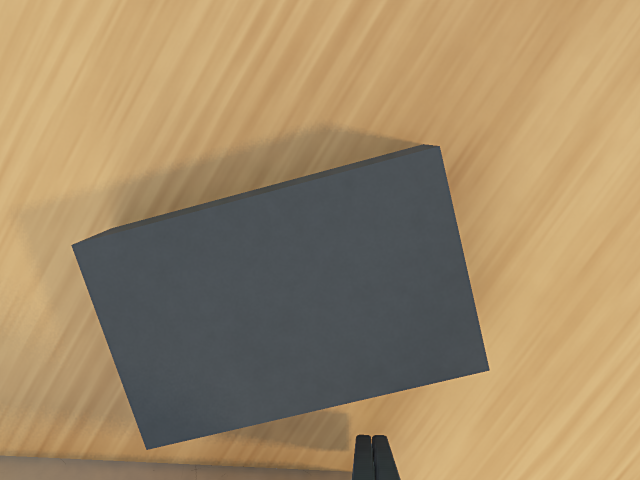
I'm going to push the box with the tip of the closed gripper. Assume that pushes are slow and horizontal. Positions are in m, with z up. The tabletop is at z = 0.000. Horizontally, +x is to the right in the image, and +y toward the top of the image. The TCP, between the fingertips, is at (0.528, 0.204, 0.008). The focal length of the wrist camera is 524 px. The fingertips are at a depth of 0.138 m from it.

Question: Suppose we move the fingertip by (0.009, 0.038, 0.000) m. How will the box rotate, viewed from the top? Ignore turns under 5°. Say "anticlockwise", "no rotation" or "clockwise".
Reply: anticlockwise

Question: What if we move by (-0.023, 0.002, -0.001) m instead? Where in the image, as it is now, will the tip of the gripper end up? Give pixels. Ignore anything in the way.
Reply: (282, 443)

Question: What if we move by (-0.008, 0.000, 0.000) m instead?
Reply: (340, 454)
